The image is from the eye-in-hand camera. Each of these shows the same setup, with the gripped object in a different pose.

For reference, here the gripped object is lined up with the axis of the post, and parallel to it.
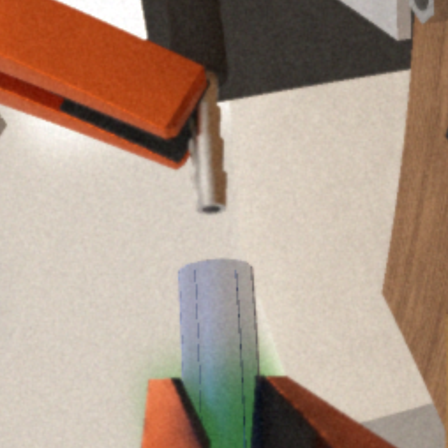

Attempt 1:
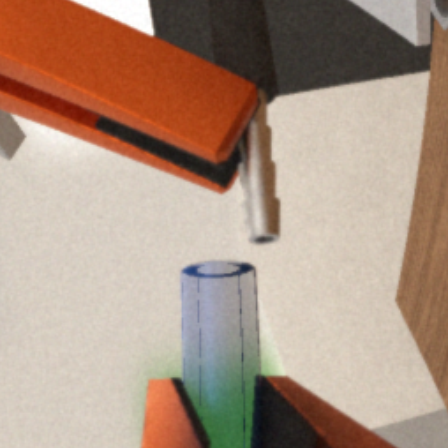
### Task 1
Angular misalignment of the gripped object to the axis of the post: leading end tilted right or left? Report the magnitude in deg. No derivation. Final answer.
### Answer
Right, 1°
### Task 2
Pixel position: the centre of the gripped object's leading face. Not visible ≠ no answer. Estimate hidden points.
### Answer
[218, 269]

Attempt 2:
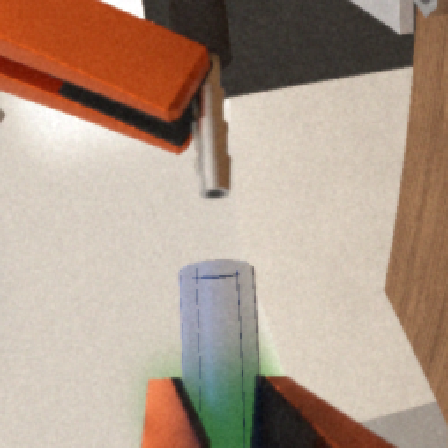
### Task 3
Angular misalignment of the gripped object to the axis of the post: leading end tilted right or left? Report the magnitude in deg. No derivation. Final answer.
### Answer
0°
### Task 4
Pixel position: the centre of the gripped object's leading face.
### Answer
[216, 269]

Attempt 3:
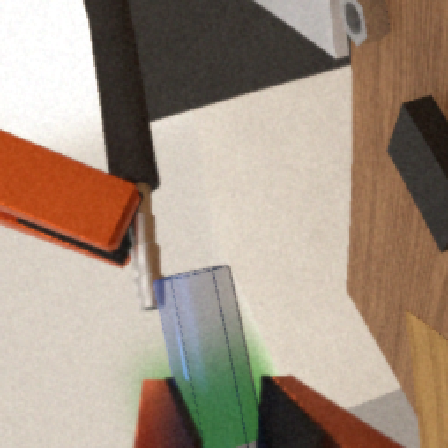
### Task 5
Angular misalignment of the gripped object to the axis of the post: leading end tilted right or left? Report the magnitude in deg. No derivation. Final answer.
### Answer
Left, 3°
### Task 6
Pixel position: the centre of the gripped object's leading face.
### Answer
[191, 273]

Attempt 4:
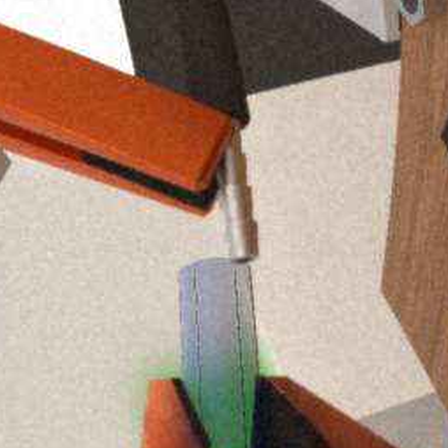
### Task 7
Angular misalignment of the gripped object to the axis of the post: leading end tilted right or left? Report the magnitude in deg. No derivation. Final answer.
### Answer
Right, 3°
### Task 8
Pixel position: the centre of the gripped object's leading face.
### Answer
[214, 271]

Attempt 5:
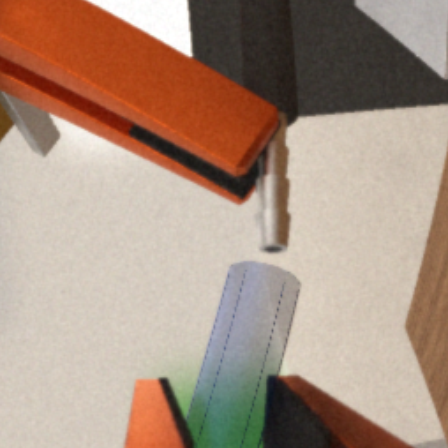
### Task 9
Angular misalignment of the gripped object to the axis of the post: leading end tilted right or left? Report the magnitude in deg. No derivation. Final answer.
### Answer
Right, 13°
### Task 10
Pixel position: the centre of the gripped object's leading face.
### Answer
[265, 276]
